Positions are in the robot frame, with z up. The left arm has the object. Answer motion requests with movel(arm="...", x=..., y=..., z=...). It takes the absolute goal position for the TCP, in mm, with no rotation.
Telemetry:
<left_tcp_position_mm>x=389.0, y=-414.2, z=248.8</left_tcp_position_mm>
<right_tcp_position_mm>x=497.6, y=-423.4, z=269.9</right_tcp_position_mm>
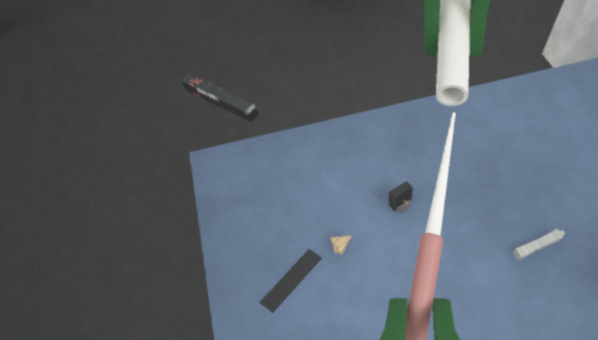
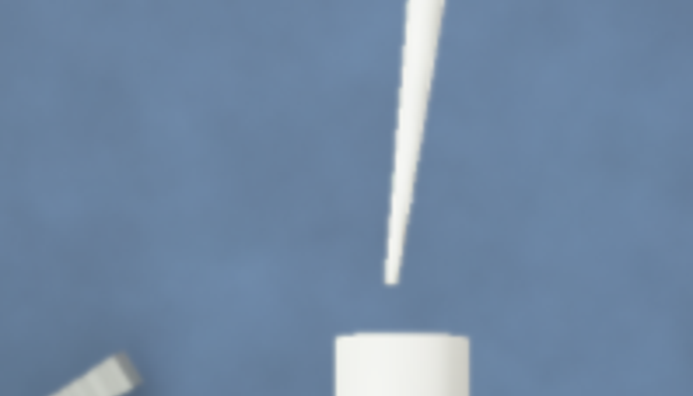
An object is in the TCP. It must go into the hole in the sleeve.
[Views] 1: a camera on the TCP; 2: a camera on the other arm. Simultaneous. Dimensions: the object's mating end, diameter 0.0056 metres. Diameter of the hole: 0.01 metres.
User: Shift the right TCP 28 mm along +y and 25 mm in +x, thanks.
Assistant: movel(arm="right", x=522.6, y=-395.4, z=269.9)
